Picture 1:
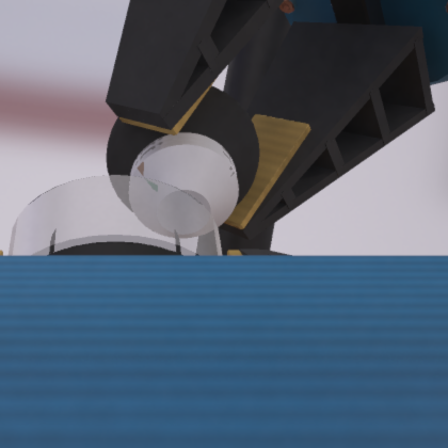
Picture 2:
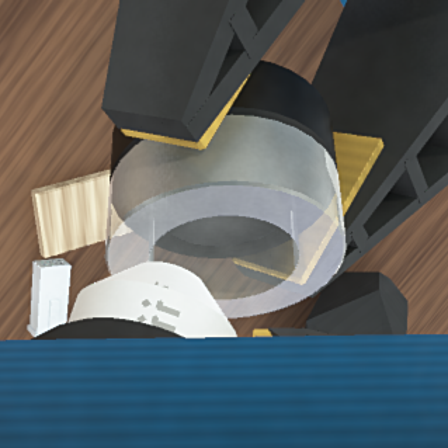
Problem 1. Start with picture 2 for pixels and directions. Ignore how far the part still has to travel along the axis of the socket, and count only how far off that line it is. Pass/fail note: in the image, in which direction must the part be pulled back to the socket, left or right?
Right
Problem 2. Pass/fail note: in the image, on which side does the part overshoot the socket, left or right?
Left
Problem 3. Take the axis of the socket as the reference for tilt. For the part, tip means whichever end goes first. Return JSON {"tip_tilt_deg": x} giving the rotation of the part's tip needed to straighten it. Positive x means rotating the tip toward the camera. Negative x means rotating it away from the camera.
{"tip_tilt_deg": -2}
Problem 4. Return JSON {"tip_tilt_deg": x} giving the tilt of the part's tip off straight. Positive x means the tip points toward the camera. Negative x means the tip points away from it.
{"tip_tilt_deg": 2}
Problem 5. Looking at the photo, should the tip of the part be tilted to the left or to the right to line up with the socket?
To the left.
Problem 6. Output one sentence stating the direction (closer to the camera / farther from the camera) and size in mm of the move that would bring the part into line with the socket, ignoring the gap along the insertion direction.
Move it 10 mm farther from the camera.
